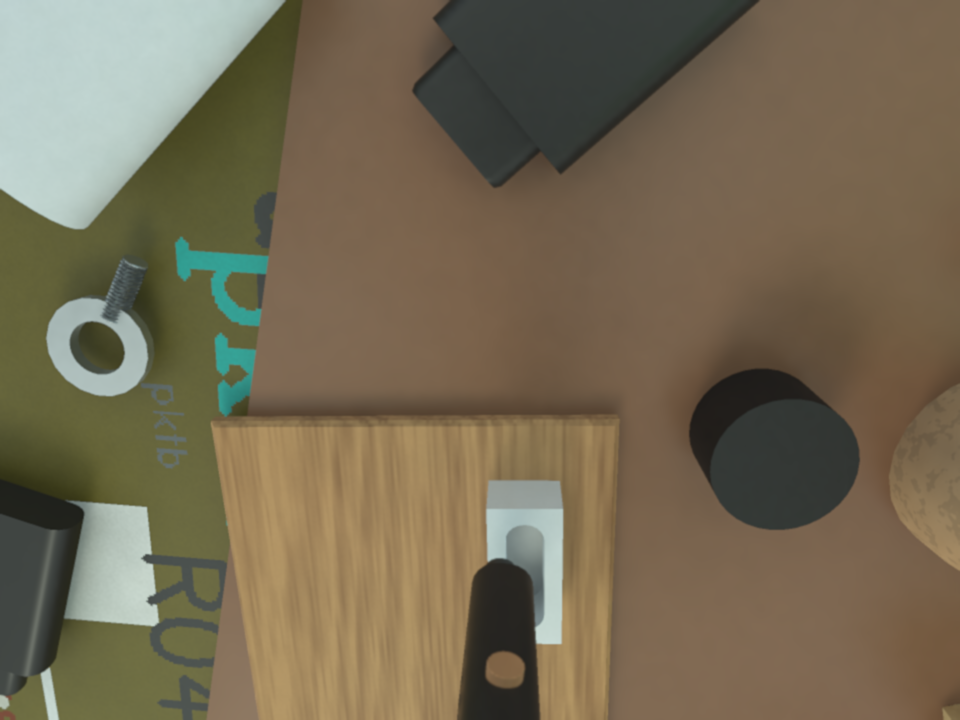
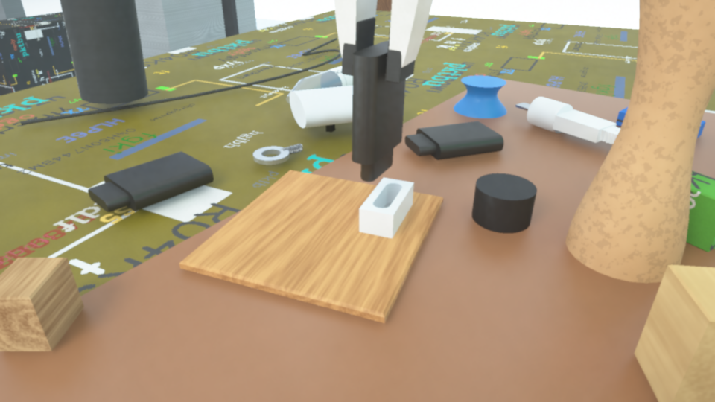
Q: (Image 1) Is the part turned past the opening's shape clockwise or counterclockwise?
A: clockwise

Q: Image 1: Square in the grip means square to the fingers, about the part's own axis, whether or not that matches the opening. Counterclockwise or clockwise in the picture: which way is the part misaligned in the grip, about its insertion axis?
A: clockwise

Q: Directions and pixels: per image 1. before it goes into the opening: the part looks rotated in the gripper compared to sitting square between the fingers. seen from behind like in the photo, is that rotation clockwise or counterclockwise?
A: clockwise

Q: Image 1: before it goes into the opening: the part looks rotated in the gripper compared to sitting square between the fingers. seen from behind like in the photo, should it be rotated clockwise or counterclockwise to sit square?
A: counterclockwise

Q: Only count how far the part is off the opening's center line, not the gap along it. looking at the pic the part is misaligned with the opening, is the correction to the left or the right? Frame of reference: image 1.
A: to the right

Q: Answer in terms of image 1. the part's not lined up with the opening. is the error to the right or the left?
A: to the left

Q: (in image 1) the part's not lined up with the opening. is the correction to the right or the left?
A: to the right
